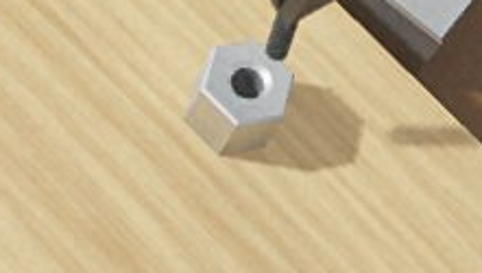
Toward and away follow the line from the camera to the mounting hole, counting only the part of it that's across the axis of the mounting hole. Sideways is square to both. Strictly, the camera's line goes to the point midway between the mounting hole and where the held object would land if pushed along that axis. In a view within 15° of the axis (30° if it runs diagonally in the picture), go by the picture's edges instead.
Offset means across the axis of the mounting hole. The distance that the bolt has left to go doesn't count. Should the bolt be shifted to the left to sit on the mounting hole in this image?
Yes

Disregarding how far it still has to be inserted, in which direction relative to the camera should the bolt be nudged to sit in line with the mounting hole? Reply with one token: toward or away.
toward

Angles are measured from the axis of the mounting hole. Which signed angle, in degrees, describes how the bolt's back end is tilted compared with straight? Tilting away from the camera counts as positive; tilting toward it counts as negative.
+12.0°

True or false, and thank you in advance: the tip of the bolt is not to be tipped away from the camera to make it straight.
False

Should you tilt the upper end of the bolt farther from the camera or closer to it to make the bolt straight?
closer

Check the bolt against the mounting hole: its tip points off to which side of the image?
Right
